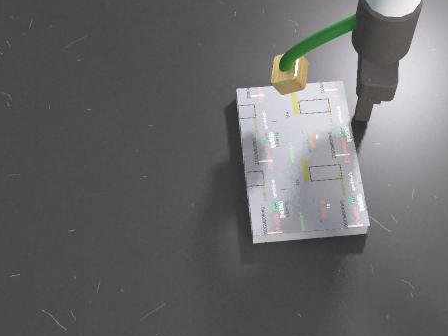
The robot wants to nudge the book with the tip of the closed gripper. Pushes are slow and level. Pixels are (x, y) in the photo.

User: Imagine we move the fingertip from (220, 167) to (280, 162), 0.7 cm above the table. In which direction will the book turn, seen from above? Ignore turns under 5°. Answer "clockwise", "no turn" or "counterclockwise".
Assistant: no turn
